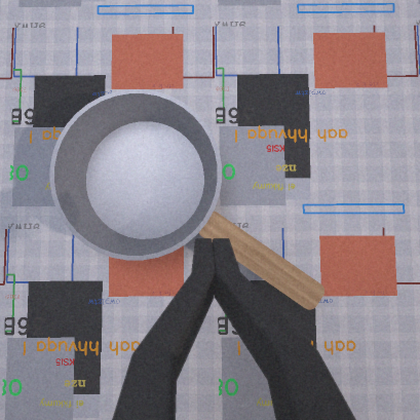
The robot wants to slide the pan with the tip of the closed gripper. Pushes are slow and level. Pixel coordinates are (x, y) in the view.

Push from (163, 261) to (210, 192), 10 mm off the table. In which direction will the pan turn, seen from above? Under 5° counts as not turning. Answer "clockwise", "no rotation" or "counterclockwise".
counterclockwise
